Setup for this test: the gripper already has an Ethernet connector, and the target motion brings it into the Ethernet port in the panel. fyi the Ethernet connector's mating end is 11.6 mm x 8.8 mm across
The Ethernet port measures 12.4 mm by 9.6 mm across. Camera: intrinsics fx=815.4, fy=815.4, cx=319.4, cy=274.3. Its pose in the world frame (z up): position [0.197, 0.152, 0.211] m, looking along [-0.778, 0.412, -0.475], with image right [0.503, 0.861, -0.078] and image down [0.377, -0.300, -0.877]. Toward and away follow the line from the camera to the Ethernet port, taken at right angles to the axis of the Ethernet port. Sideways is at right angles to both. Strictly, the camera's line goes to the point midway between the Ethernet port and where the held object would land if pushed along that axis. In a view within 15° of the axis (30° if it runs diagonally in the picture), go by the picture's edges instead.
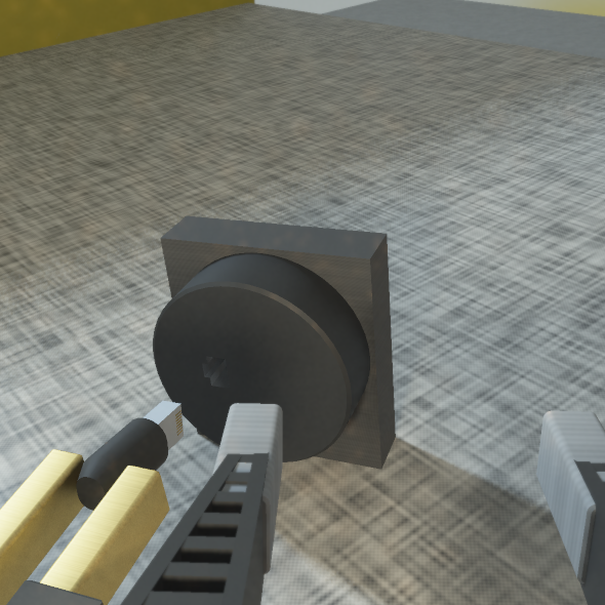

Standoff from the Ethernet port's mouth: 25.5 mm
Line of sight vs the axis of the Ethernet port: 46 degrees
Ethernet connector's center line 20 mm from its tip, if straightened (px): (140, 458)
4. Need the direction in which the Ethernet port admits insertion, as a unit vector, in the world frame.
[-0.63, 0.77, 0.00]
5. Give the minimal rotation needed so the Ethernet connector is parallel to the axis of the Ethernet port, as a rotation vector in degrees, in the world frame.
[7, 6, 0]
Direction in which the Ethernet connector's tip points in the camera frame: [0.35, -0.32, 0.88]
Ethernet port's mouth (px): (218, 372)
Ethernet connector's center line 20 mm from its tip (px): (139, 449)
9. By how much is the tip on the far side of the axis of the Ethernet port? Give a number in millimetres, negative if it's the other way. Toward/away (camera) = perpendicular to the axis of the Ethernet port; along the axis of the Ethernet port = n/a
2.5
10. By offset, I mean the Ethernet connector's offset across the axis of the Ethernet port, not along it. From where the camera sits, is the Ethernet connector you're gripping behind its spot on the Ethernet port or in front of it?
Behind
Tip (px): (173, 417)
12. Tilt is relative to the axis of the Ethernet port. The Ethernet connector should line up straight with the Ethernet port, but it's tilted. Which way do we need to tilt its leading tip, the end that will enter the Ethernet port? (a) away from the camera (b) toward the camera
b
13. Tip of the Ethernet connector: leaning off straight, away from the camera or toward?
Away
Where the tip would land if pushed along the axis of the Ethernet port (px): (210, 372)
